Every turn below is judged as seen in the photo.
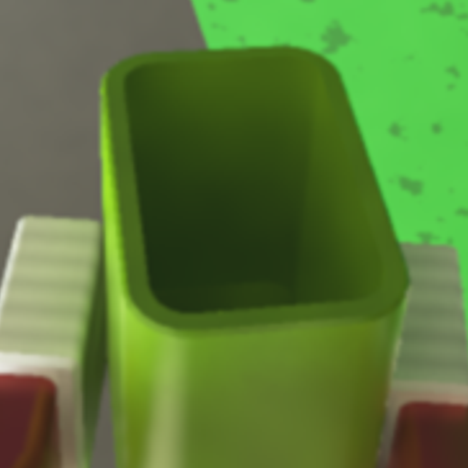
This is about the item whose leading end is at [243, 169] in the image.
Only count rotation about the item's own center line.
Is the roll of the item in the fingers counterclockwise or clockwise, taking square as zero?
counterclockwise
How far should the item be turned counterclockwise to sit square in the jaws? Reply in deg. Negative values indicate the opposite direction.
-11
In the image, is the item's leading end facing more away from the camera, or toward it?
toward
